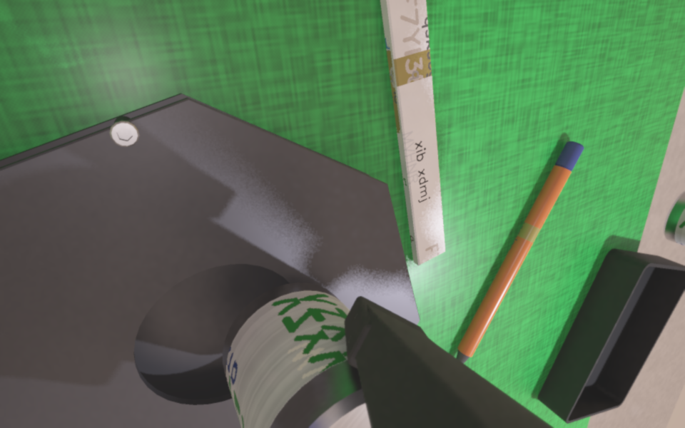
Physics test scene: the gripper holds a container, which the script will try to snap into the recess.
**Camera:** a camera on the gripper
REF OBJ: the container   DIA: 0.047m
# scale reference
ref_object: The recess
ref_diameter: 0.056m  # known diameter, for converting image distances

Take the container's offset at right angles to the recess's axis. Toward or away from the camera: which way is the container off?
Away from the camera
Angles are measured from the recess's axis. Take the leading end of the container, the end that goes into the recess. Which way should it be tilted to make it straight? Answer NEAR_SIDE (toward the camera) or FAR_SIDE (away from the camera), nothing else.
NEAR_SIDE
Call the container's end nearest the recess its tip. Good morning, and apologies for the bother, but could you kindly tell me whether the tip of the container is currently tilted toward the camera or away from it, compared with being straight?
Away
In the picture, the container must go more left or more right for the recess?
More left
